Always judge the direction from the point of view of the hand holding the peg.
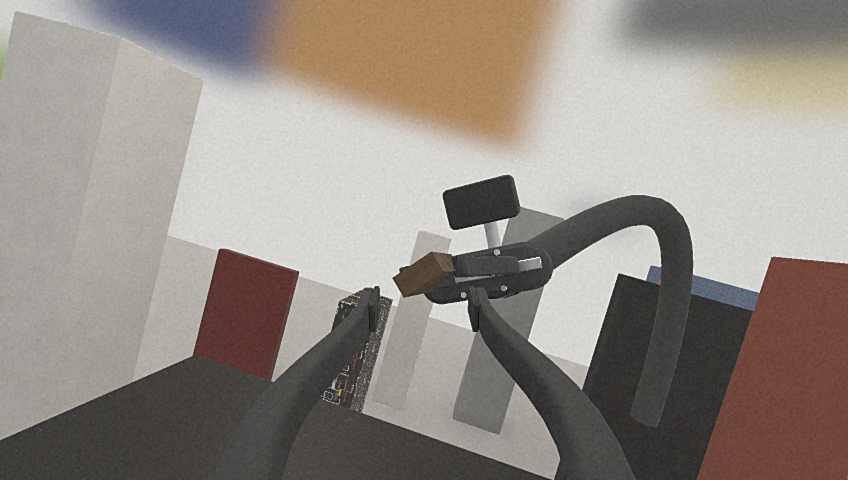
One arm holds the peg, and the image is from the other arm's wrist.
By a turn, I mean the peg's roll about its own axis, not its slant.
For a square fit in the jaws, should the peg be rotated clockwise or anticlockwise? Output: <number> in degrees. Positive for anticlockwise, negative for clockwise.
22
